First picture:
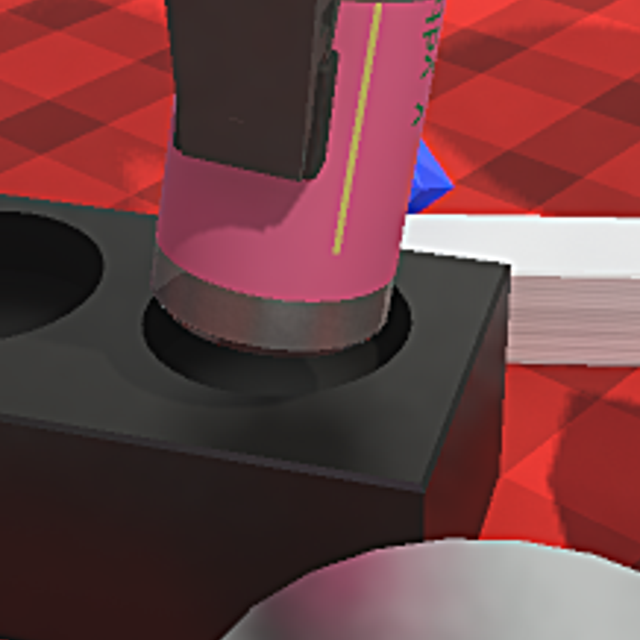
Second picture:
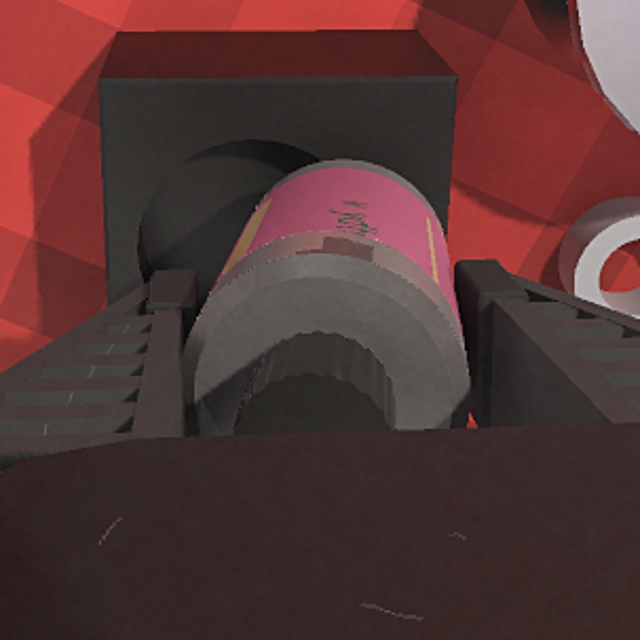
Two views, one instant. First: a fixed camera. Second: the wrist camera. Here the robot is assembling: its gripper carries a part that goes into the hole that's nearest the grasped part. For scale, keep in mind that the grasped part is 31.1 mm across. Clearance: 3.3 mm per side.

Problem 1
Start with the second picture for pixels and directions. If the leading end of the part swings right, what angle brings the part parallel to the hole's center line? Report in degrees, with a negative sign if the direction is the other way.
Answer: -7
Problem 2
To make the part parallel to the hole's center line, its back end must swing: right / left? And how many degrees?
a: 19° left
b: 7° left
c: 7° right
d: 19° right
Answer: c
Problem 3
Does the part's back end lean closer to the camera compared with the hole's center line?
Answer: Yes
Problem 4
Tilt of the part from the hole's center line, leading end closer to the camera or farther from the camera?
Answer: Farther
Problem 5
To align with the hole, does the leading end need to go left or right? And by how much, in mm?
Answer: Left, 14.2 mm
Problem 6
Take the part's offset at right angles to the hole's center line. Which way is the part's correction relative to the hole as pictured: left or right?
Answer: Left
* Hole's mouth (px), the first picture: (277, 318)
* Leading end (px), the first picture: (267, 308)
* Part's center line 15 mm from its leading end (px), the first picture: (284, 202)
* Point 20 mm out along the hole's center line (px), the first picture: (274, 192)
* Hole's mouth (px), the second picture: (252, 249)
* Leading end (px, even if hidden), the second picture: (344, 256)
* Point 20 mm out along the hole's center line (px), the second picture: (256, 300)
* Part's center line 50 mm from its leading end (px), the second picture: (325, 373)
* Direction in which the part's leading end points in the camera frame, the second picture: [0.16, -0.22, 0.96]
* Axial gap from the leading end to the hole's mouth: 10.5 mm
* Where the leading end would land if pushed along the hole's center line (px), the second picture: (336, 231)
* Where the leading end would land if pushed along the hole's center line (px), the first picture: (269, 375)
